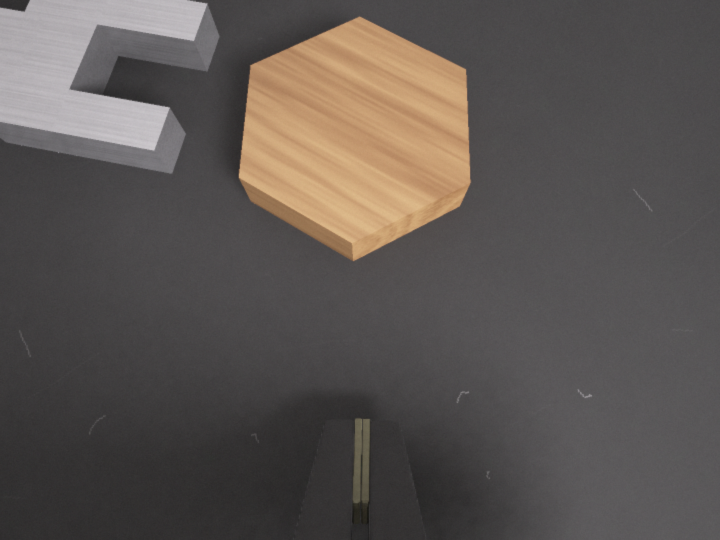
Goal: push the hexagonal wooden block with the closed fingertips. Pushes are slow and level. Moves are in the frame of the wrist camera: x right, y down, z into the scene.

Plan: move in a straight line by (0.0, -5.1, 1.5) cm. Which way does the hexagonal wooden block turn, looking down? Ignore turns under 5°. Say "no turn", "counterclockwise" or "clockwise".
no turn
